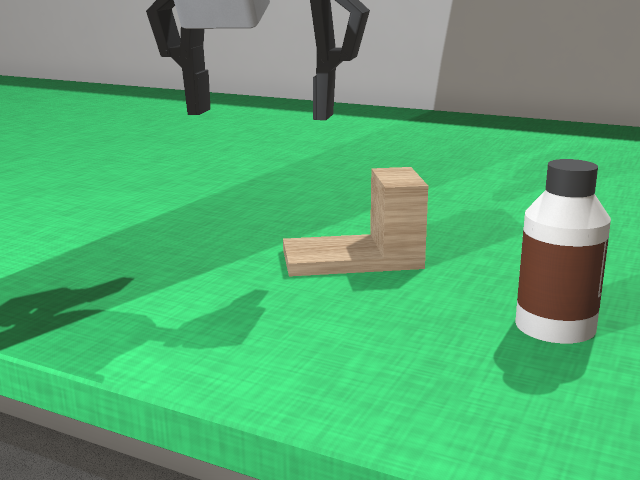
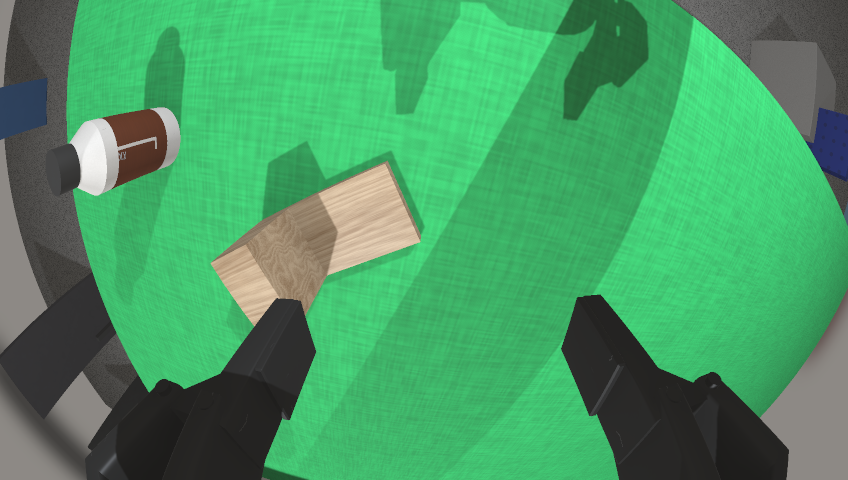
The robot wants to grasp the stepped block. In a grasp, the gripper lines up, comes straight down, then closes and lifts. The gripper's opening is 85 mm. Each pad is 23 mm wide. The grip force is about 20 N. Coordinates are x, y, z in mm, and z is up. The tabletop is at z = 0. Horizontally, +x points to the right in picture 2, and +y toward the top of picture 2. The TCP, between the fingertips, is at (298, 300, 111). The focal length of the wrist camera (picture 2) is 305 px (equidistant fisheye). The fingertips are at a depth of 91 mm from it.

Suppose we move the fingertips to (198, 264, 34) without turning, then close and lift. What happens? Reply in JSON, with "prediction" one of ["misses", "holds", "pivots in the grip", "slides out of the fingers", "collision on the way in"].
{"prediction": "holds"}

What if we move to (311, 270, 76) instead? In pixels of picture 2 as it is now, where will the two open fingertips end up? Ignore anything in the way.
(374, 328) and (551, 323)

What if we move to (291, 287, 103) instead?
(308, 336) and (535, 336)

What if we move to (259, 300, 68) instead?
(266, 261) and (446, 261)

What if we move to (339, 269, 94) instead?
(434, 360) and (614, 345)

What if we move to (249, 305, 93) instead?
(220, 277) and (422, 283)

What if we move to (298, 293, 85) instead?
(332, 298) and (541, 296)

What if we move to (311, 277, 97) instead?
(362, 348) and (569, 341)
